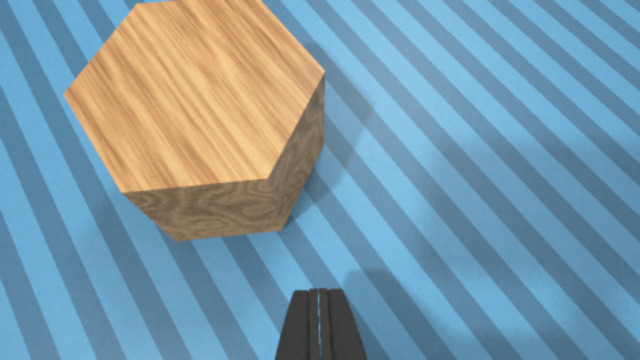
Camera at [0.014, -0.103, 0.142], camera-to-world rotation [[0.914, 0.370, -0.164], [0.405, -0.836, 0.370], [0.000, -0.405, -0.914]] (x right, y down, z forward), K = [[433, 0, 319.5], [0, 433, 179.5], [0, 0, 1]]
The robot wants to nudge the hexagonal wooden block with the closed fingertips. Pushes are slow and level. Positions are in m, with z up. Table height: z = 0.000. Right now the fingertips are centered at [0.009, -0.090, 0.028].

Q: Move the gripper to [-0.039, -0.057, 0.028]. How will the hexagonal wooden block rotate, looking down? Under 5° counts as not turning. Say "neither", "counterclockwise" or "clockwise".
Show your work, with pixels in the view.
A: The push goes from [318, 312] to [219, 140].
In the view, it goes mostly up.
The center of mass is at [213, 123]. Projected to the push's height, it's at [208, 112].
The push's line passes through the center of mass.
Pushing up, through the center of mass, slides it with almost no turn.
Answer: neither
